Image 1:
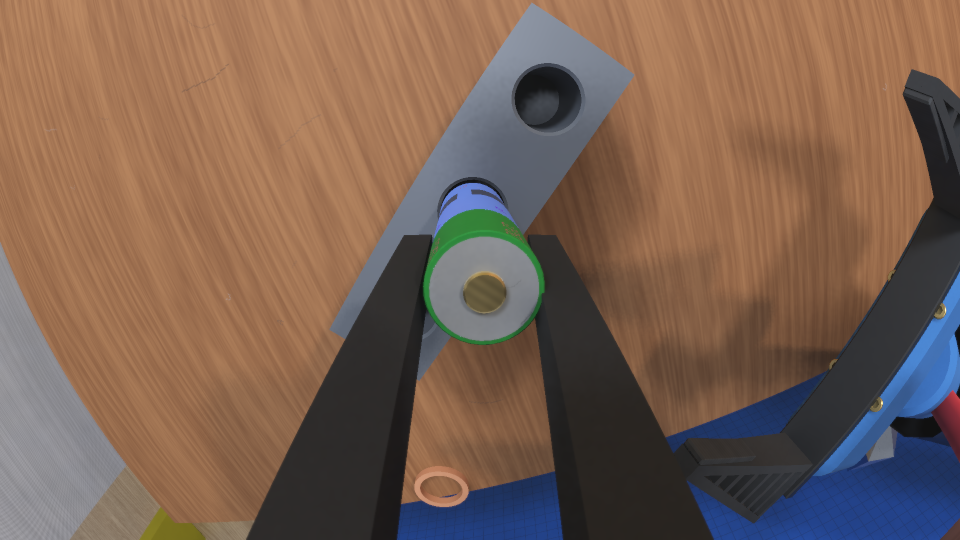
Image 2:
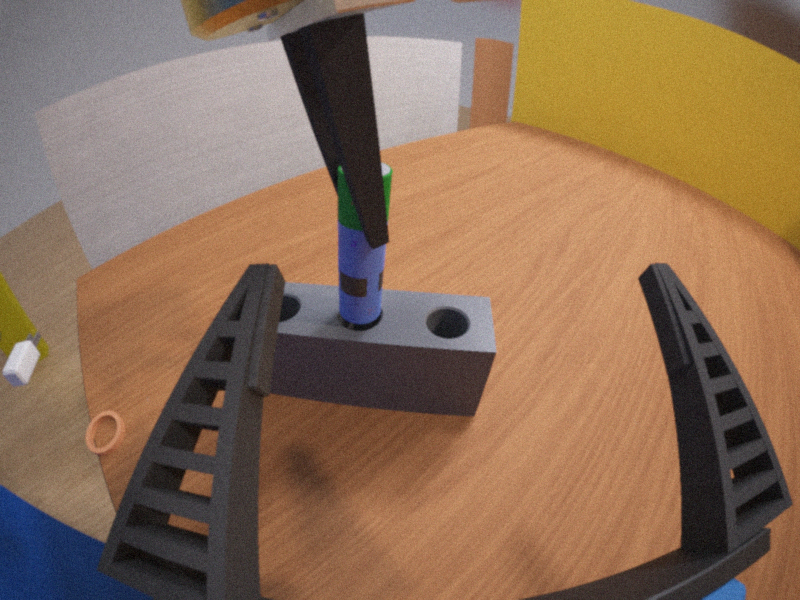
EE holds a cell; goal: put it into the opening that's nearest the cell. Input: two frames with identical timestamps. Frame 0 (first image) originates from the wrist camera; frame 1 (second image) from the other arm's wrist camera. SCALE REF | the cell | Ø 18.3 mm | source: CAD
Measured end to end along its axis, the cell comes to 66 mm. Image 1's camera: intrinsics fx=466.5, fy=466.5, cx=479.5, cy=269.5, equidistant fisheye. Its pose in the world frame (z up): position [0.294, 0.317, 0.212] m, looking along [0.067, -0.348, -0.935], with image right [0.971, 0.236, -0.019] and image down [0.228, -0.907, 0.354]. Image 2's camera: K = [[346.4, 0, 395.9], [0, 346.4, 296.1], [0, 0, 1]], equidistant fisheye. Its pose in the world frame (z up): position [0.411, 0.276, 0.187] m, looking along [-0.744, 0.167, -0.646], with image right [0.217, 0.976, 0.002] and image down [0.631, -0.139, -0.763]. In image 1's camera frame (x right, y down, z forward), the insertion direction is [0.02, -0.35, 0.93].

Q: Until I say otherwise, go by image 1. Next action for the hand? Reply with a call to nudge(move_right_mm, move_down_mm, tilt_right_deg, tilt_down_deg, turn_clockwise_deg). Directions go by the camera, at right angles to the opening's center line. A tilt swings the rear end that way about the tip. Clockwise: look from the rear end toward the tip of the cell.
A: nudge(-0.1, 0.0, -3, 4, 0)
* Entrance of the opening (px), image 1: (472, 212)
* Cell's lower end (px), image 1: (472, 214)
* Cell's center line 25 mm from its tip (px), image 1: (475, 233)
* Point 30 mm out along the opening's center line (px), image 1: (468, 243)
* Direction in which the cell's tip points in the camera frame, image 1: [-0.04, -0.29, 0.96]
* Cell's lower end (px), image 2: (359, 309)
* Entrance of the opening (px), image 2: (360, 314)
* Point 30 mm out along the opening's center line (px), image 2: (355, 258)
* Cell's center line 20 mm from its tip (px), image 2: (360, 273)
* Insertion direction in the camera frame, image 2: [0.00, 0.76, 0.65]
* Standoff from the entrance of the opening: 0.3 cm
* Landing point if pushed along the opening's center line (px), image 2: (360, 314)
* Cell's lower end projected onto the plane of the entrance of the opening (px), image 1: (473, 212)
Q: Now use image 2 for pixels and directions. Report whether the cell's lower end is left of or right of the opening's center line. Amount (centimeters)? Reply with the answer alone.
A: 0.0 cm
